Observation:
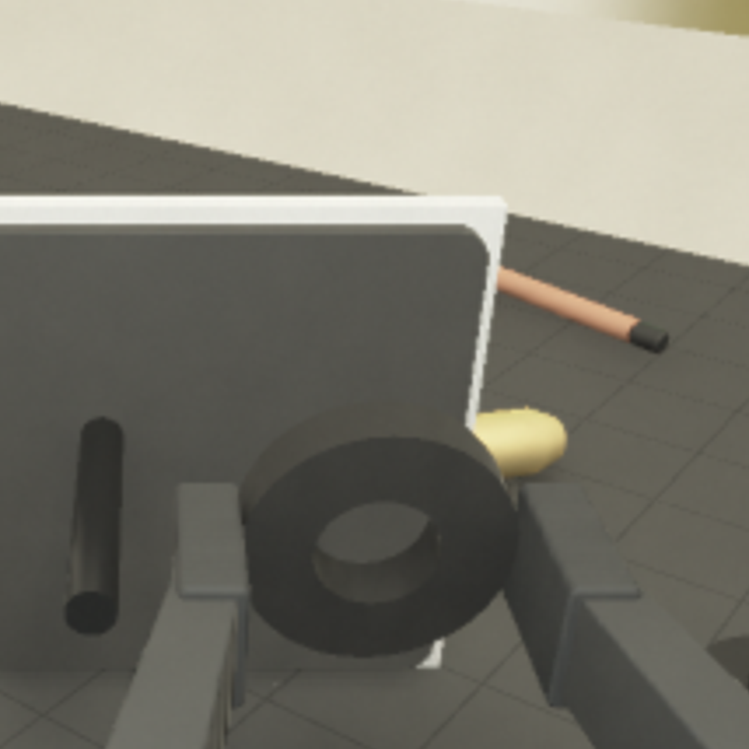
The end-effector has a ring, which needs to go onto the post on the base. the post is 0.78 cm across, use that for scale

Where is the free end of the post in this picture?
(91, 613)

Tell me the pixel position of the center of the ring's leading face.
(368, 514)

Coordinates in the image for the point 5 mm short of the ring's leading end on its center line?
(373, 537)

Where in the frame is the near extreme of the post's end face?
(87, 591)

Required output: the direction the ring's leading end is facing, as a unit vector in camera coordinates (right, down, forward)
[-0.01, -0.61, 0.79]

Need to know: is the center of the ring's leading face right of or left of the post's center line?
right

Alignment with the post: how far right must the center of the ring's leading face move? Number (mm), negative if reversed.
-39.4

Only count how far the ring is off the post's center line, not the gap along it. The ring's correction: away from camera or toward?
Away from the camera.

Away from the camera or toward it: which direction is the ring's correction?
Away from the camera.

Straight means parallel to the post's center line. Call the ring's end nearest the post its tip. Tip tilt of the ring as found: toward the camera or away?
As found, the tip is tilted 5° toward the camera.
